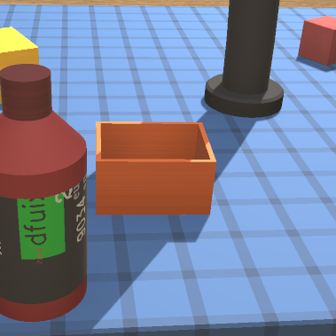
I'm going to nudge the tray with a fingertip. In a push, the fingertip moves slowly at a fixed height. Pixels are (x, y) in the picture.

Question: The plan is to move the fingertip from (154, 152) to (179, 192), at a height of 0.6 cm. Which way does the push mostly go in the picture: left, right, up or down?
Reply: down

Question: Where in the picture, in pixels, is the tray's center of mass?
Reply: (150, 171)

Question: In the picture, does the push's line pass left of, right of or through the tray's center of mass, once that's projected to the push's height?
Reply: Right of it

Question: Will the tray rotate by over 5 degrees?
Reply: Yes.
